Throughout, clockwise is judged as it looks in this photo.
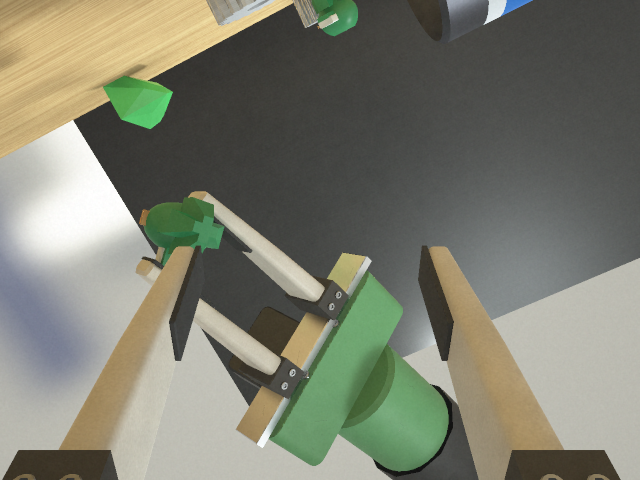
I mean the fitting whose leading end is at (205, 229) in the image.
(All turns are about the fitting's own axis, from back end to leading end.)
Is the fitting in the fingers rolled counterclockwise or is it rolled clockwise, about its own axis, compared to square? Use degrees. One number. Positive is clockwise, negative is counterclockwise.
-21
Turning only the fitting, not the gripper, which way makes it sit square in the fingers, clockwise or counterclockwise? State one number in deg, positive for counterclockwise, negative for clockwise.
-21
